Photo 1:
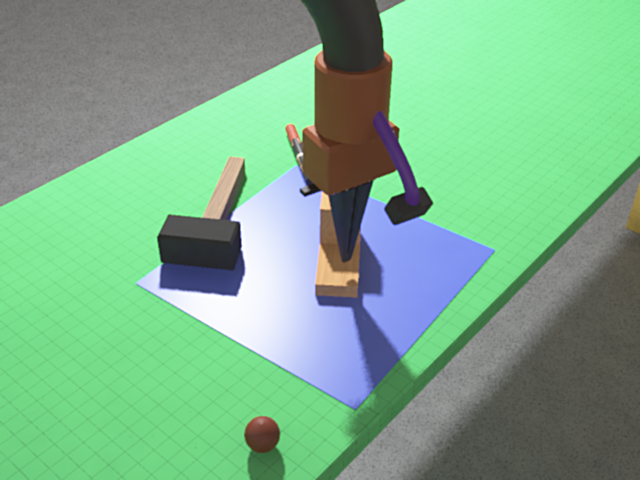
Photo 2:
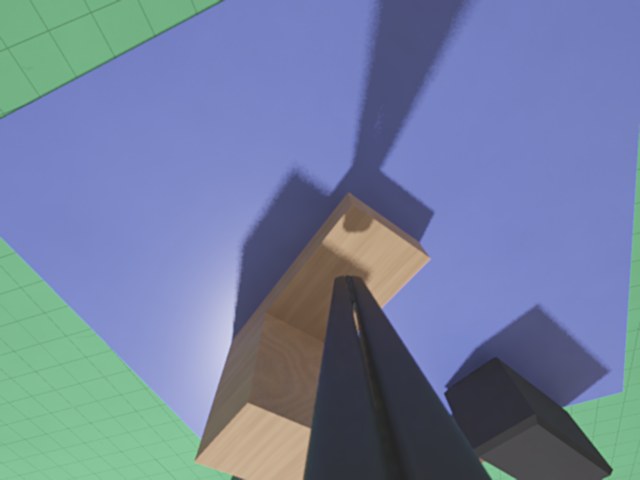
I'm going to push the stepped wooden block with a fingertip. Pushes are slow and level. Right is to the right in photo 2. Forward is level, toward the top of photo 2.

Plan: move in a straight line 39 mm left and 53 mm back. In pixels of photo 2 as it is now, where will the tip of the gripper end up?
(266, 368)

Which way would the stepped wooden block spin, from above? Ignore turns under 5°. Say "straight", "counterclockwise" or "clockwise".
counterclockwise
